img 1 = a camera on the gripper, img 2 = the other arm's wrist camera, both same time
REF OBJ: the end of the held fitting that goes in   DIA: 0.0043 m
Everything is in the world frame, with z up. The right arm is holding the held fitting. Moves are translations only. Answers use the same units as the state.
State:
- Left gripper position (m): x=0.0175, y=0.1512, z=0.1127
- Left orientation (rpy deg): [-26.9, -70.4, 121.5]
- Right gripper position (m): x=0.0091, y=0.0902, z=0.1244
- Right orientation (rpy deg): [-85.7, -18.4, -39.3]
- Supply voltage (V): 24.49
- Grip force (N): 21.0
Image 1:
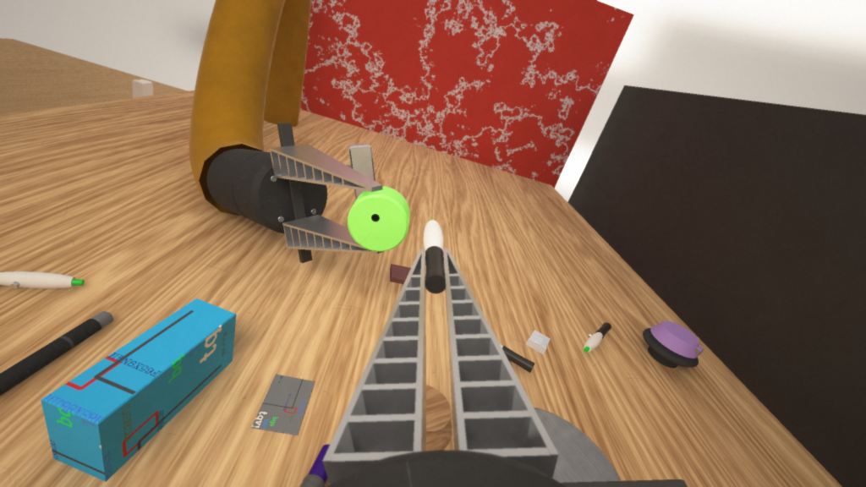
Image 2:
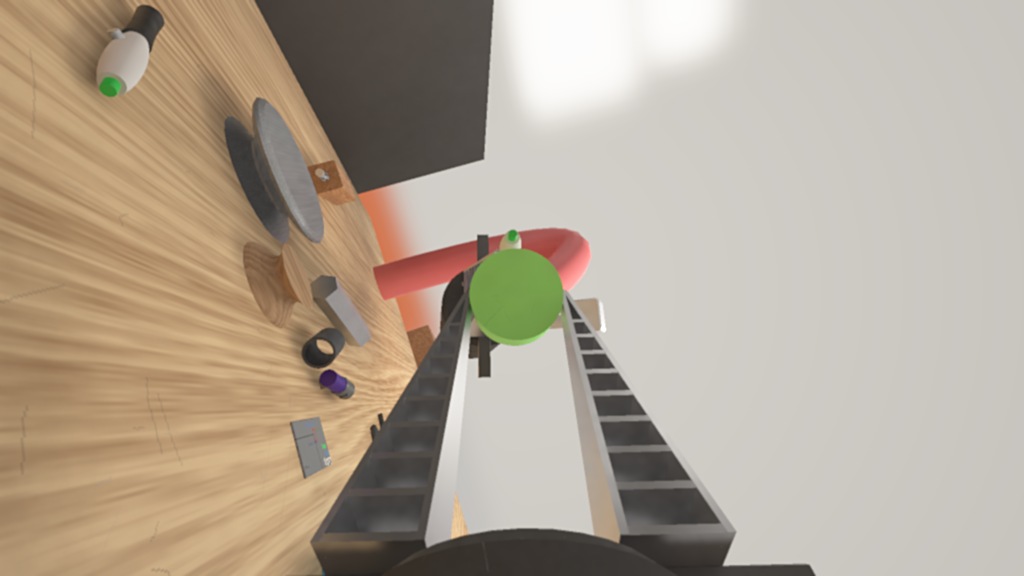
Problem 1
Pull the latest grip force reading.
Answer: 21.0 N

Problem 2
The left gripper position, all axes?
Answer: x=0.0175, y=0.1512, z=0.1127
